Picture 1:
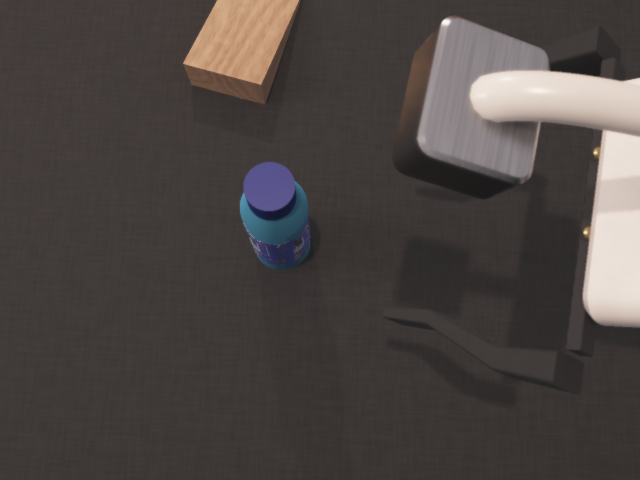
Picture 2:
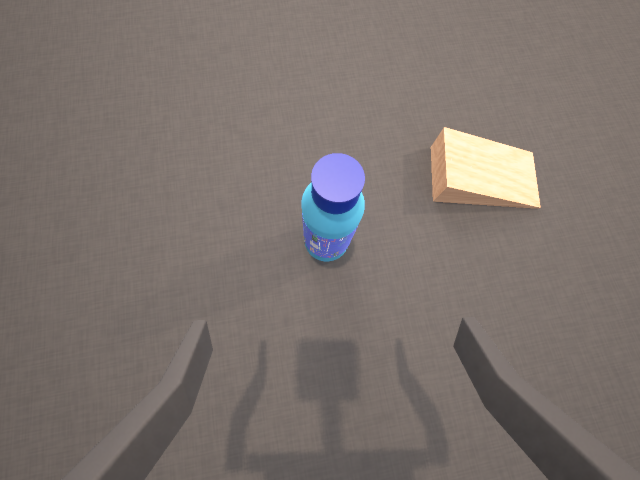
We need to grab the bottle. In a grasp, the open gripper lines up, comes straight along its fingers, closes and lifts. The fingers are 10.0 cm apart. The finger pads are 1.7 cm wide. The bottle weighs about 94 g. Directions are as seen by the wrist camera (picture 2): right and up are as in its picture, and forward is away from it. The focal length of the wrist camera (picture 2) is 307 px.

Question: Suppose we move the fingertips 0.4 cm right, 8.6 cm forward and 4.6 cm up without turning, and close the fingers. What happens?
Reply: It's held firmly, and lifts cleanly.
